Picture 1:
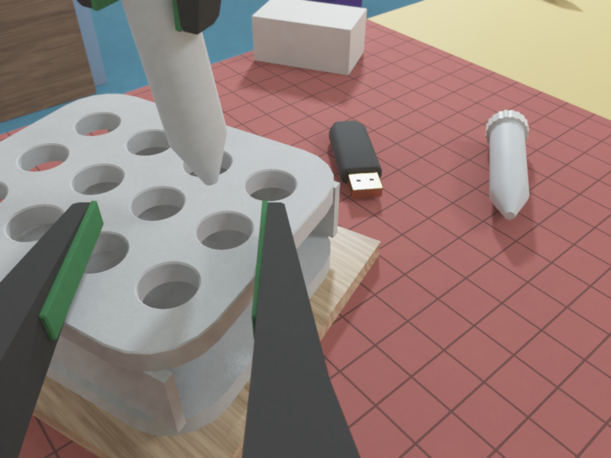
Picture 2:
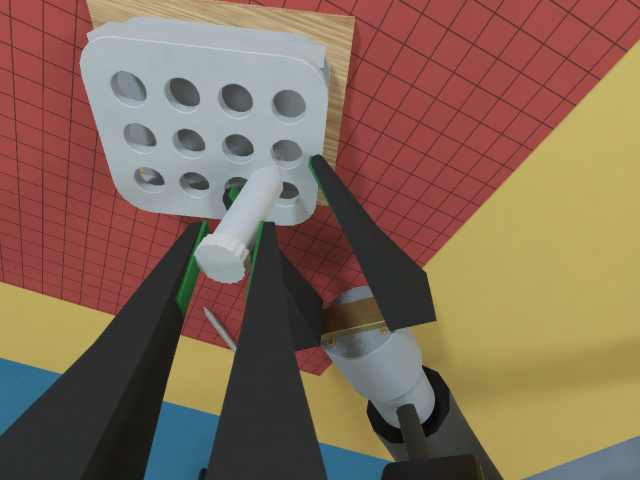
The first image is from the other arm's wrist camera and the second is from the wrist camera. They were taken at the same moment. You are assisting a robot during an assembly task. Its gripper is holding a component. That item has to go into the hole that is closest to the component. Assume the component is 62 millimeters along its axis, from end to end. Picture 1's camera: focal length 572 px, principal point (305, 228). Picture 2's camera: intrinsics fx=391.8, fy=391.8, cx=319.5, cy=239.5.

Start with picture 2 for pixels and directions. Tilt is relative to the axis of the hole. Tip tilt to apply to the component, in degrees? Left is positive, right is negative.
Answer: +9°
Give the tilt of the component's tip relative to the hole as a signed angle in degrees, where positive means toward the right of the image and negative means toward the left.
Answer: +9°
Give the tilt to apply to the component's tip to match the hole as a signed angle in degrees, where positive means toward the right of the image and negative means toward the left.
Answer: -9°
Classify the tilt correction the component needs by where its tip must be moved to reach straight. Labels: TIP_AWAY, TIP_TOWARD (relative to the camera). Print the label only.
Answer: TIP_AWAY
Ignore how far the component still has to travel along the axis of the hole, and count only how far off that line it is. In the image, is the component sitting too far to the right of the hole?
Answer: No
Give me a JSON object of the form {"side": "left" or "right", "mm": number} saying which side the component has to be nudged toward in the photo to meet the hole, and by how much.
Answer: {"side": "right", "mm": 3.3}
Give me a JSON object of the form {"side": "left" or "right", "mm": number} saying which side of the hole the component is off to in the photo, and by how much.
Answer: {"side": "left", "mm": 3.3}
